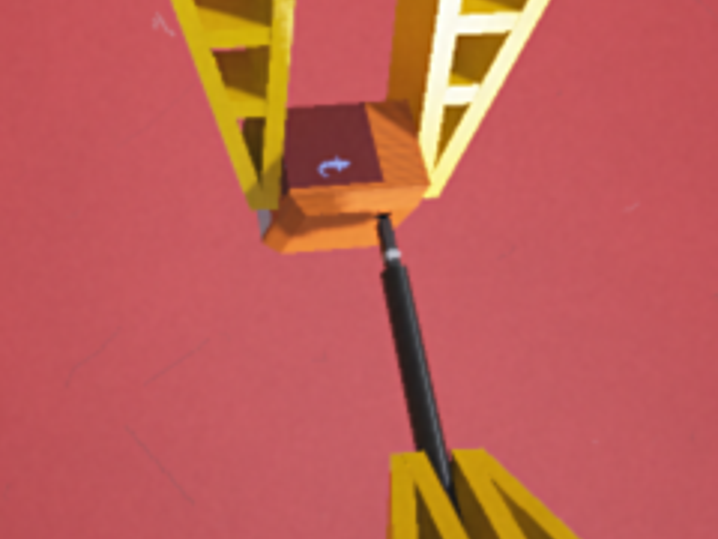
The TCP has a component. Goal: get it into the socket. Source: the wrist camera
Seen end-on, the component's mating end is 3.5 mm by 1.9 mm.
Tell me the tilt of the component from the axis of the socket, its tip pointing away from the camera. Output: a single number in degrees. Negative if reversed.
1

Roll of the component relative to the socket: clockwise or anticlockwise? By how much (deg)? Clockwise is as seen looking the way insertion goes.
Can't tell exactly from this view: somewhere between 45° clockwise and 14° anticlockwise. A closer look or another angle would help.

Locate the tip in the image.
[383, 222]

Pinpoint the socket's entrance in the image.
[382, 216]

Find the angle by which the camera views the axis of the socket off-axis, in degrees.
76°

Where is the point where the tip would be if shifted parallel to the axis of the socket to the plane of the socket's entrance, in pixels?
[381, 216]
